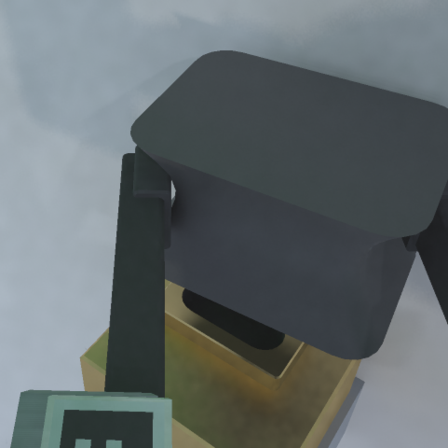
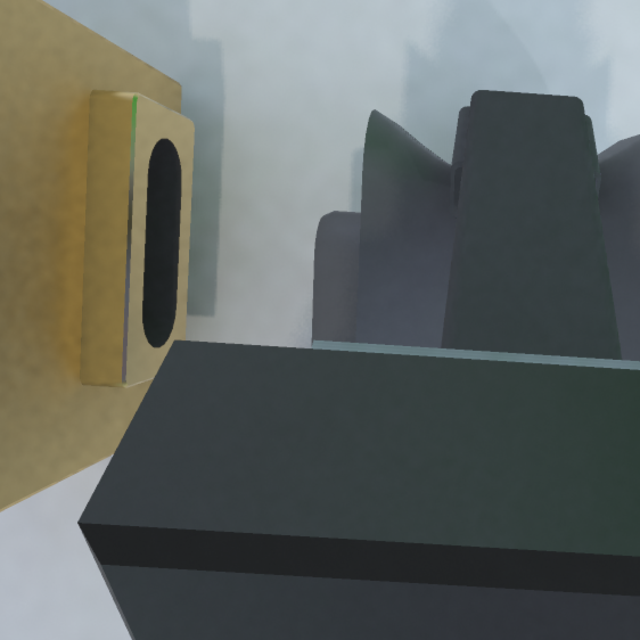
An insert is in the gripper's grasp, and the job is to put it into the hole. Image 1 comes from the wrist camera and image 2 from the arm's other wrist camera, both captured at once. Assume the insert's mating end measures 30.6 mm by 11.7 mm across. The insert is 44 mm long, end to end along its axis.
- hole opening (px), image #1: (231, 313)
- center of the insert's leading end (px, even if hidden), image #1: (269, 271)
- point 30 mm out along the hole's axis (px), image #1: (241, 239)
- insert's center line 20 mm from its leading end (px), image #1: (279, 213)
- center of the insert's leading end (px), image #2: (320, 312)
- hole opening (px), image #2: (163, 244)
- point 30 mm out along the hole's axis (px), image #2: (365, 257)
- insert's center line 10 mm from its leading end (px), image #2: (387, 317)
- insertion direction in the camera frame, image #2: [-1.00, -0.07, -0.02]
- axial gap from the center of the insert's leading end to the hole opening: 23.8 mm
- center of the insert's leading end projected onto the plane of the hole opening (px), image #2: (160, 302)
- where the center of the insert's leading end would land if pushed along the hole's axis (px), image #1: (259, 329)
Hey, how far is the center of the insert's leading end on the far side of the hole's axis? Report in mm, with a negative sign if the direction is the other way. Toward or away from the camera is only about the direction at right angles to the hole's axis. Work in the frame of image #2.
0.3
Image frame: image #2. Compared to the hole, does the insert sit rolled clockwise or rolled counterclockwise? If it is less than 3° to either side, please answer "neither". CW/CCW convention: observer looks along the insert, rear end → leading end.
counterclockwise
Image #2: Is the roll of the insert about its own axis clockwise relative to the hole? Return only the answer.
no
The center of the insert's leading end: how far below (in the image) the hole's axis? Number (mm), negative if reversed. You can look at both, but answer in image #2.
8.6
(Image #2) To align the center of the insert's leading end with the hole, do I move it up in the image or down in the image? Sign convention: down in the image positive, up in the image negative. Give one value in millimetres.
-8.6
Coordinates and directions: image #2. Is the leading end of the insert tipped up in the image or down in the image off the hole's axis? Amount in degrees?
0°
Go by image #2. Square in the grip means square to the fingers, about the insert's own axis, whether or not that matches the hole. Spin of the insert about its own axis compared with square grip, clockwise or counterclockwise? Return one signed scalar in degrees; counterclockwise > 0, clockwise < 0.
-30
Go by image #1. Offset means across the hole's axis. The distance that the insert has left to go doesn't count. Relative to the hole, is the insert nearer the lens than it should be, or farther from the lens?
Nearer
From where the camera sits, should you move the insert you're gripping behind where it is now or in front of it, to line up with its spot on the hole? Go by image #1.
Behind
